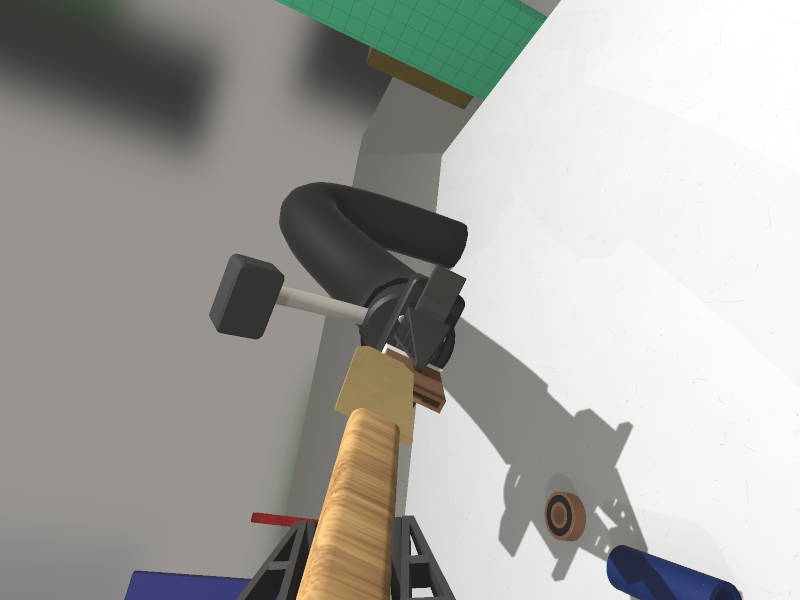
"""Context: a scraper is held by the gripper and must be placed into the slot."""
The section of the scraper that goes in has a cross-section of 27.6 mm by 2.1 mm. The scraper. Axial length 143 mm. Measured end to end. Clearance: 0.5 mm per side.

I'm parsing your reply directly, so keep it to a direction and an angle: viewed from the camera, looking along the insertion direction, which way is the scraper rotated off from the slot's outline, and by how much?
clockwise 2°
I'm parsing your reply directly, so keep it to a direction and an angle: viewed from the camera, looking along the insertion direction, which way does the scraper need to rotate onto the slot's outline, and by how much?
counterclockwise 2°
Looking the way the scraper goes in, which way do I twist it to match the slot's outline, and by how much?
Counterclockwise, 2°
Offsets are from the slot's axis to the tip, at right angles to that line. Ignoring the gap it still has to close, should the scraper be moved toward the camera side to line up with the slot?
No
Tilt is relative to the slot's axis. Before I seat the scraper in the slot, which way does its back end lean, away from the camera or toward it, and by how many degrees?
Away from the camera, by 3 degrees.
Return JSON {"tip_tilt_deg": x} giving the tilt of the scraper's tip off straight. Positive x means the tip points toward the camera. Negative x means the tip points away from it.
{"tip_tilt_deg": 3}
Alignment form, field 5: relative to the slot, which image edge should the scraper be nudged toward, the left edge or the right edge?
Right edge
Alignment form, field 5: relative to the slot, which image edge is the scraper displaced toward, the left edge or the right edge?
Left edge
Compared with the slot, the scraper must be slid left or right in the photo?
Right
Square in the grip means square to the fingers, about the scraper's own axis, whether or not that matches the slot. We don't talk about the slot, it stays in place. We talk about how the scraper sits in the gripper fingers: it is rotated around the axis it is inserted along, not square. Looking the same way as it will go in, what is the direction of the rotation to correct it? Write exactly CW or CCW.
CCW
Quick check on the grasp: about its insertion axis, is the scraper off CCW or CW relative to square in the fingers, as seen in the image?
CW
